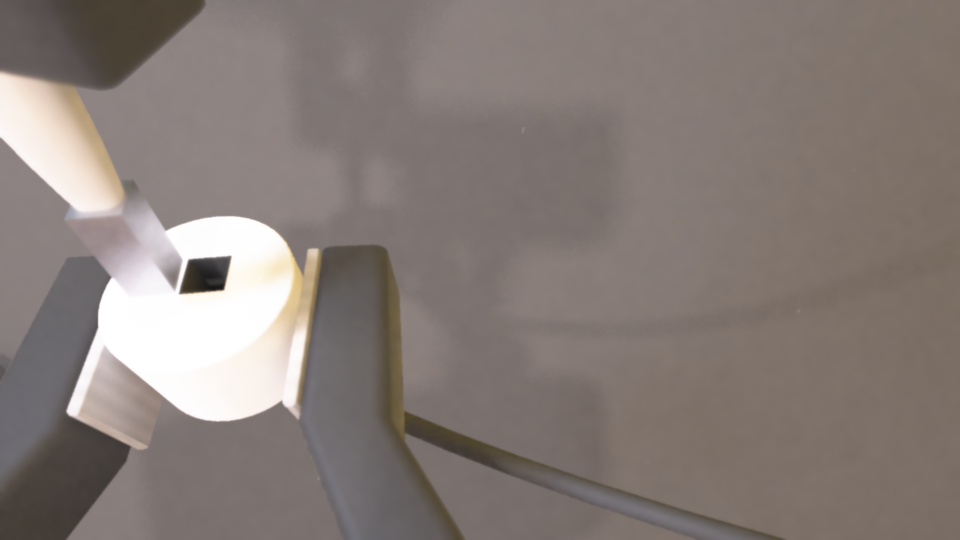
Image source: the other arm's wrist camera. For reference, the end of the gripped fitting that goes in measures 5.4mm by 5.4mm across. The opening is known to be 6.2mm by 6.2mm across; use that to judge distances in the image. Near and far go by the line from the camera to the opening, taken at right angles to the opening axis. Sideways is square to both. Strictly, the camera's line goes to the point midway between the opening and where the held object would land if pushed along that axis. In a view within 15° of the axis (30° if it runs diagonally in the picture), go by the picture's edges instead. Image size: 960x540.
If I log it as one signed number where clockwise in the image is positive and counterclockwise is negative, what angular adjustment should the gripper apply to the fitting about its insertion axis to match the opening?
3°

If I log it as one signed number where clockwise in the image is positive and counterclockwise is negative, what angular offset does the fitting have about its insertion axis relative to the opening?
-3°

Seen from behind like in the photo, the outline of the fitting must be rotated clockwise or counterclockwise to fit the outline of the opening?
clockwise

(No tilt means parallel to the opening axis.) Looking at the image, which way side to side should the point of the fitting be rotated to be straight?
Right

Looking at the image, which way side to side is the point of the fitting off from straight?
Left

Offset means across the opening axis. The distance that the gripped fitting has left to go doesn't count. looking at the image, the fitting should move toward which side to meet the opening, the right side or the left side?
the right side

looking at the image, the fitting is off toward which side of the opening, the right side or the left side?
the left side
